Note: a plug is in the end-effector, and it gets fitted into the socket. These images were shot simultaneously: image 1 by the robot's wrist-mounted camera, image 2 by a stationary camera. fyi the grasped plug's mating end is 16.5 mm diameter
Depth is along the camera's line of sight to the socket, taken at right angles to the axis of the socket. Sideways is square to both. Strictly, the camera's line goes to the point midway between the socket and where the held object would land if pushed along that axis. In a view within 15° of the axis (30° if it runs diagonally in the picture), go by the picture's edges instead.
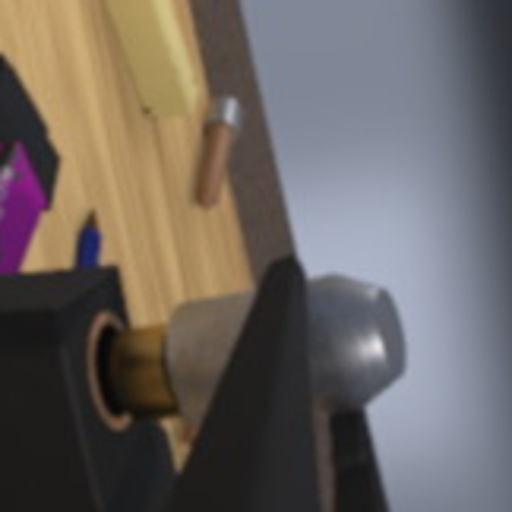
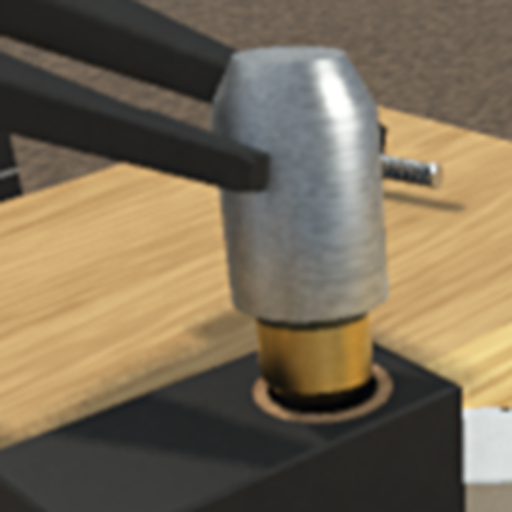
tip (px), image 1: (122, 377)
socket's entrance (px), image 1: (113, 370)
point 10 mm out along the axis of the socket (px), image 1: (170, 366)
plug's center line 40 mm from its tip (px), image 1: (350, 340)
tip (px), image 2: (318, 388)
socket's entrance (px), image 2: (323, 387)
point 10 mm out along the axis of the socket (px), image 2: (317, 327)
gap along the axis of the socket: 0.9 mm
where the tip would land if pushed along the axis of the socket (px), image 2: (319, 393)
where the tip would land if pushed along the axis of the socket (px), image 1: (117, 377)
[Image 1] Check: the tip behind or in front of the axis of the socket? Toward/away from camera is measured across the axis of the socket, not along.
behind
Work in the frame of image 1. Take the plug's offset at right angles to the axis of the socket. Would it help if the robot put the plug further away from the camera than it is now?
No
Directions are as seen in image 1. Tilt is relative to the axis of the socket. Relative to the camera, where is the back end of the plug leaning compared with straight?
Toward the camera
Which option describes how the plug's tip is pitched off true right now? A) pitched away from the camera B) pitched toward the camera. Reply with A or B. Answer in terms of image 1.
A
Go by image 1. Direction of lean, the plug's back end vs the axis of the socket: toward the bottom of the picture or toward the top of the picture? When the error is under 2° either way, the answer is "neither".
up
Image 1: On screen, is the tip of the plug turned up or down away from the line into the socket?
down
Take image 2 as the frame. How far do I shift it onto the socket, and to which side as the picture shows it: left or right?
0.7 mm to the right
